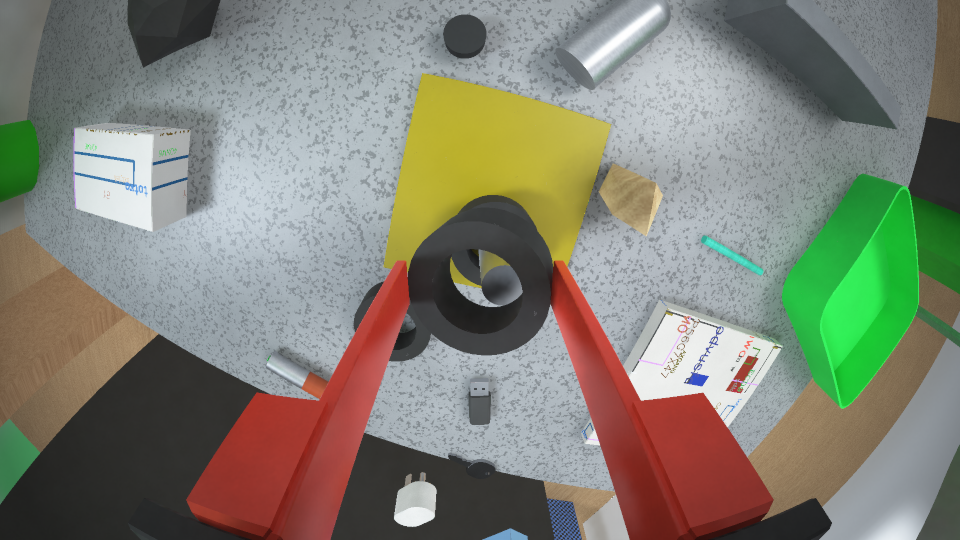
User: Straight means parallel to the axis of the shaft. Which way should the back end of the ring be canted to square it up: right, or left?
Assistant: It should be canted right.
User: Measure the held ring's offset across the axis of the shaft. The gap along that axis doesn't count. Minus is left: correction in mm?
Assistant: 4 mm
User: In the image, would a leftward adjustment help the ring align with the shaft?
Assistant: No
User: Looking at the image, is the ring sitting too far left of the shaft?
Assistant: Yes
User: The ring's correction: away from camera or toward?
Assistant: Away from the camera.
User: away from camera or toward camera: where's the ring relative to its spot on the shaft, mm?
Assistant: toward camera, 10 mm
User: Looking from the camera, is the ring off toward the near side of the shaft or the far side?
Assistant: Near side
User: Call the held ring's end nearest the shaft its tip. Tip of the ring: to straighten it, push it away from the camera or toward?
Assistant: Toward
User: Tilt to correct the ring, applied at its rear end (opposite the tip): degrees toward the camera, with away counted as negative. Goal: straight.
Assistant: -2.8°
